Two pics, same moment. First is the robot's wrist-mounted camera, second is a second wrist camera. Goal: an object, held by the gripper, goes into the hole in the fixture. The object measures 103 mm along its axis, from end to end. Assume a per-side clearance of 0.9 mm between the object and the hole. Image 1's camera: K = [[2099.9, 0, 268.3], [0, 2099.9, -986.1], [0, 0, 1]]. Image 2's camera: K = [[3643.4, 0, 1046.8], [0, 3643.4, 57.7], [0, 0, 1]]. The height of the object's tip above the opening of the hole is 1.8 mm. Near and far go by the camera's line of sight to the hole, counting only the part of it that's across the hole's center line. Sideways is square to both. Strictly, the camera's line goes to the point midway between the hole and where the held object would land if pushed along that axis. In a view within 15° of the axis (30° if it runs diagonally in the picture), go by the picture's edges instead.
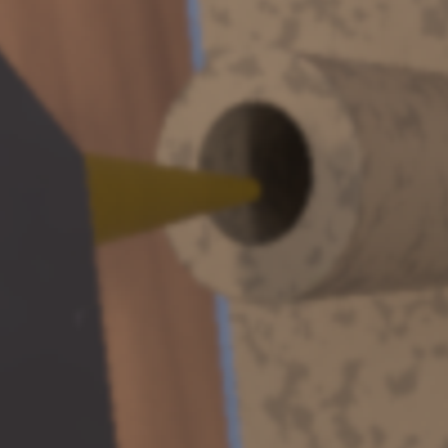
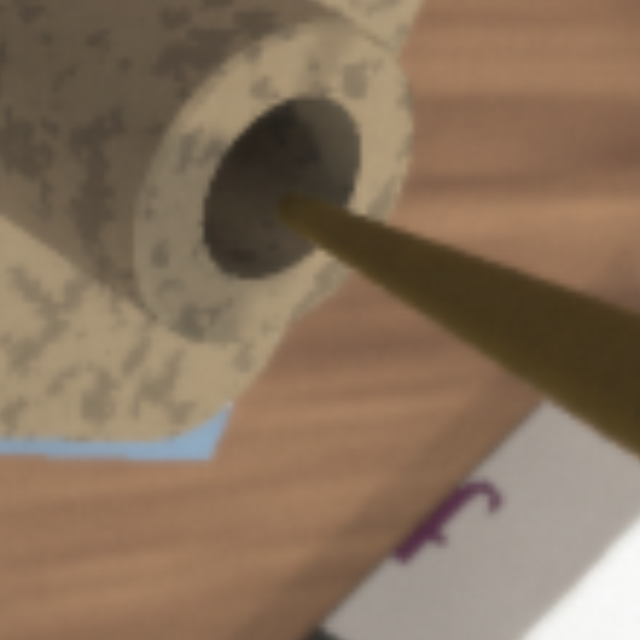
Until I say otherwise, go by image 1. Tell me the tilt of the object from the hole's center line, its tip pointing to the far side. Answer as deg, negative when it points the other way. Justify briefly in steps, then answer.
If it were straight, the object would be seen about 24° from end-on
It's seen about 29° from end-on
Its tail end leans 29 - 24 = 5° to the far side, so its tip points to the near side
Final answer: -5
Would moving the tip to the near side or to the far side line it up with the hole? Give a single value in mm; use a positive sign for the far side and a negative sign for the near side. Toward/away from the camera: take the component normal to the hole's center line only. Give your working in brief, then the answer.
Image 1: tip at (249, 190), hole at (254, 172)
Image 2: tip at (288, 207), hole at (283, 187)
Let g be the gap along the axis, d the offset away from image 1's camera, and s the offset downward in image 1
s ≈ 1.2 mm
In image 1 it looks 0.3 mm out along the axis: 0.41 g + 0.91 d - 0.01 s = 0.3
In image 2 it looks 0.7 mm out along the axis: 0.76 g - 0.09 d - 0.64 s = 0.7
Solving: g = 1.9 mm, d = -0.5 mm
Final answer: 0.5
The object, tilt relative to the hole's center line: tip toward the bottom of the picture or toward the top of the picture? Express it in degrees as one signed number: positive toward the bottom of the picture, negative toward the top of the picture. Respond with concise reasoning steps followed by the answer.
Tip at (249, 190)
20 mm back along its center line: (102, 199)
If it were straight, that would be at (125, 188)
The difference has a component of 11.4 px toward the bottom of the picture
At about 17.37 px/mm, that's 11.4 / 17.37 = 0.7 mm
Its tail end leans asin(0.7 / 20) = 2° that way, so its tip points toward the top of the picture
Final answer: -2
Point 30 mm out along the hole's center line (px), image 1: (61, 166)
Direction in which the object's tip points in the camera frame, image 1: [0.48, 0.41, 0.78]
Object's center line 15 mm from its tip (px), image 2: (513, 318)
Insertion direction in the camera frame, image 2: [-0.76, -0.39, 0.52]
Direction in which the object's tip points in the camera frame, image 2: [-0.78, -0.31, 0.54]
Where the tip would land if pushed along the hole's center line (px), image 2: (263, 190)
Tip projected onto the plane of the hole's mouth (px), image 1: (260, 190)
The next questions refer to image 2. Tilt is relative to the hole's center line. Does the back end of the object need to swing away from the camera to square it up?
Yes
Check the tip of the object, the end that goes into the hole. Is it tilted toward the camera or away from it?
Away from it
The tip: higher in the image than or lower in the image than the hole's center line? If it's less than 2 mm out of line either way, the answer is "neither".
neither
